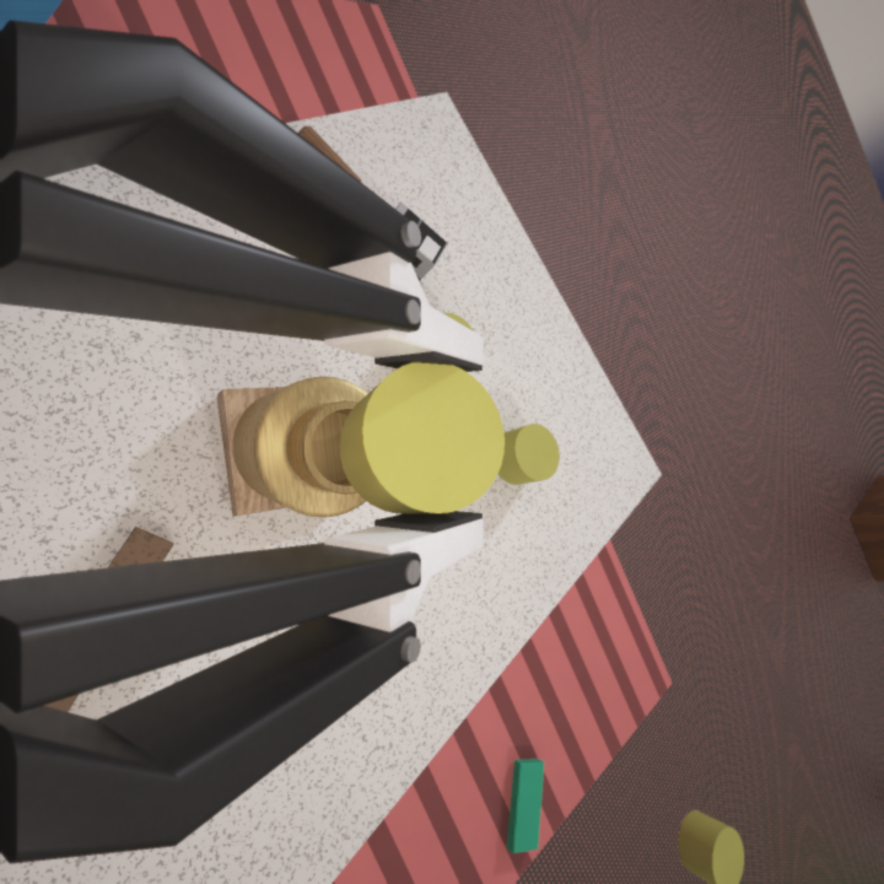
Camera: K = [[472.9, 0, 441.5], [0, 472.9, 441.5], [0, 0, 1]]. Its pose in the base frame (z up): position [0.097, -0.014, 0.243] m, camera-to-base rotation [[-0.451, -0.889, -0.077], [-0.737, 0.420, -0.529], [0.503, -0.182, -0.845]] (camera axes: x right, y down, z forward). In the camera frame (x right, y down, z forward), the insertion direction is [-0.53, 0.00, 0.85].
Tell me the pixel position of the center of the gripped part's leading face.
(403, 449)
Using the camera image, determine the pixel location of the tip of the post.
(349, 447)
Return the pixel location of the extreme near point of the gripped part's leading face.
(339, 448)
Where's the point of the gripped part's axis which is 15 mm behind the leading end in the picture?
(423, 441)
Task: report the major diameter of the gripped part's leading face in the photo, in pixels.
128
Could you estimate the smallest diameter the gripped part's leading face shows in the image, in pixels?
120
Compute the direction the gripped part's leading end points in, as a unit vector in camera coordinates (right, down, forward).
[-0.41, 0.15, 0.90]
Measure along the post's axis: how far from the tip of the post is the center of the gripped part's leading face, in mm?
35.7 mm
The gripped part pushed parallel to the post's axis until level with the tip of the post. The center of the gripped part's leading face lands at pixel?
(356, 447)
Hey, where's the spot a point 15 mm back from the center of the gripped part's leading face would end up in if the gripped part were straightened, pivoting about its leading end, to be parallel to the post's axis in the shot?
(431, 449)
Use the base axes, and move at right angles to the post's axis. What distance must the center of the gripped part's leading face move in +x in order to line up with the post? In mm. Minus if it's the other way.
1.1
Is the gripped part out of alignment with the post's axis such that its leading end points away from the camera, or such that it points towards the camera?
away
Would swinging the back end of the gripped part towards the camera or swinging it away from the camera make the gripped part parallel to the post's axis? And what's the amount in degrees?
7.8° away
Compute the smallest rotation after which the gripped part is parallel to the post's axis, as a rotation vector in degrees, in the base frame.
[3, -11, 1]
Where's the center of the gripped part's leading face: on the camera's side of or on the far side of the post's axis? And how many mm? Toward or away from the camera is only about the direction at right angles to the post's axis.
2.4 mm to the far side
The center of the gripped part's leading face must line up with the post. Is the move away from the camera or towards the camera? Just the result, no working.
towards
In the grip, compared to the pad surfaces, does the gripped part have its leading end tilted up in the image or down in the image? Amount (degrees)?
8.5° down
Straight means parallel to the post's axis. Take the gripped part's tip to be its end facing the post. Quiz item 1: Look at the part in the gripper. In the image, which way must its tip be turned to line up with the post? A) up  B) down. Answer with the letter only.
A
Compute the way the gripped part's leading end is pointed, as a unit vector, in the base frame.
[-0.02, -0.11, -0.99]
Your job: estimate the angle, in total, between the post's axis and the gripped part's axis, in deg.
11.3
